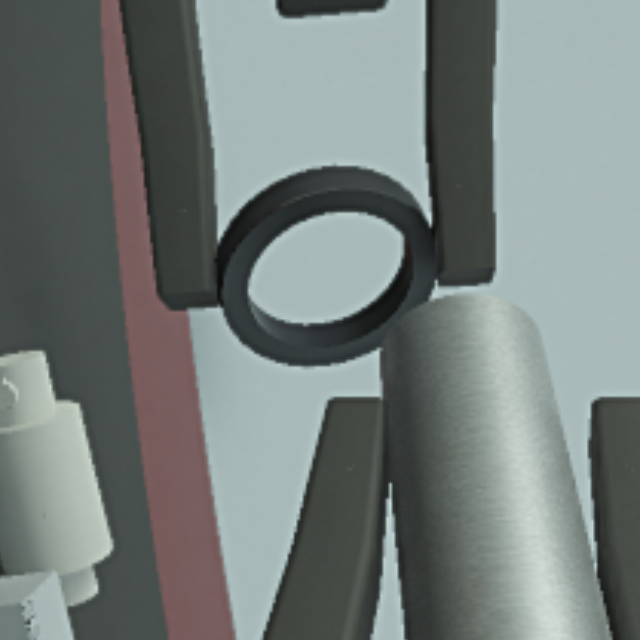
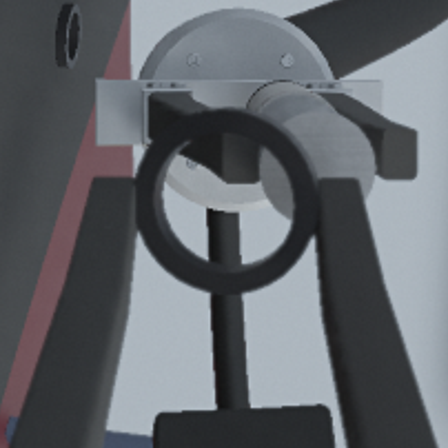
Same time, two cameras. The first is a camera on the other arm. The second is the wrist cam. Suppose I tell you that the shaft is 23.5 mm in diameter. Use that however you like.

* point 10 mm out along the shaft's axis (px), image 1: (454, 309)
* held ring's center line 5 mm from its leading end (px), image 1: (324, 262)
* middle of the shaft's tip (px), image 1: (461, 356)
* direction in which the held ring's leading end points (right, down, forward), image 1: [0.35, 0.60, -0.72]
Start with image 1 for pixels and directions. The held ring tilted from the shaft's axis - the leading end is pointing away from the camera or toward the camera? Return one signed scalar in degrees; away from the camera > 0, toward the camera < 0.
1
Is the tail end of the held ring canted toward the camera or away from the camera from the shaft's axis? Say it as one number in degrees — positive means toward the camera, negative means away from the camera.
1
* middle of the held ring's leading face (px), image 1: (332, 282)
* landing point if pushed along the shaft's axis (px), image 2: (229, 185)
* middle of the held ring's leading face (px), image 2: (229, 198)
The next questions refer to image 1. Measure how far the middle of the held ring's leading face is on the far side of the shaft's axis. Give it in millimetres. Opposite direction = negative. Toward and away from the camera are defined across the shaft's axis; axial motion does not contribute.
-3.7
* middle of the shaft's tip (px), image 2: (317, 169)
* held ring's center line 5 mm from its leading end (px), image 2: (223, 203)
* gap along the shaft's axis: 14.5 mm
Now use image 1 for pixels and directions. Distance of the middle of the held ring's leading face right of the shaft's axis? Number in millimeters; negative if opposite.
-17.6
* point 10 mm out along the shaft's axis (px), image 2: (323, 177)
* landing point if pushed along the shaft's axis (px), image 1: (335, 350)
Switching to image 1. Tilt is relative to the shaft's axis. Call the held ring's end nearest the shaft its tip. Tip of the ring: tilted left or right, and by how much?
Right by 12°
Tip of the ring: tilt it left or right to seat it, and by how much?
Left by 12°
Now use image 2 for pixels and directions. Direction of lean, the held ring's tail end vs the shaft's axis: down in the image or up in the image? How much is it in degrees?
0 degrees
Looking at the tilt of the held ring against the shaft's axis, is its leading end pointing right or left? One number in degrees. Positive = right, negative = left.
12
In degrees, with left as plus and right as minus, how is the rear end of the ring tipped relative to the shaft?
+12°
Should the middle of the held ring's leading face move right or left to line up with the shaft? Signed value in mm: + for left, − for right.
-17.7
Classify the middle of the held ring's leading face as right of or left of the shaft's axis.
left
